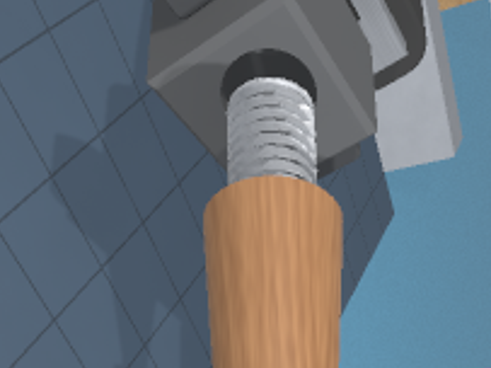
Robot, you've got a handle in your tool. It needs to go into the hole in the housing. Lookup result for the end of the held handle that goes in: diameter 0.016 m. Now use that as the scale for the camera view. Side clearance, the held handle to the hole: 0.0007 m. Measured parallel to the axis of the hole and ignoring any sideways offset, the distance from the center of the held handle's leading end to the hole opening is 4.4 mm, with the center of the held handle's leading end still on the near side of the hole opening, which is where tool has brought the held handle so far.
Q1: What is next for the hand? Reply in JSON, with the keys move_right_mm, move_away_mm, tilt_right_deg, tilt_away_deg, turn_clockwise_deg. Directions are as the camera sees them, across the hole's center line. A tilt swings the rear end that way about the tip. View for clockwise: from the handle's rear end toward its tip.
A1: {"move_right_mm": -0.4, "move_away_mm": 0.6, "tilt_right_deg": -1, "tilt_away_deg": -9, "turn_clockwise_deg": 0}
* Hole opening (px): (268, 95)
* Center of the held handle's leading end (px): (270, 110)
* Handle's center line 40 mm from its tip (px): (274, 313)
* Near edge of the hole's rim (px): (268, 48)
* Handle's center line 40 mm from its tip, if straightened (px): (271, 290)
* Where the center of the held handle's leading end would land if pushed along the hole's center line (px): (270, 92)
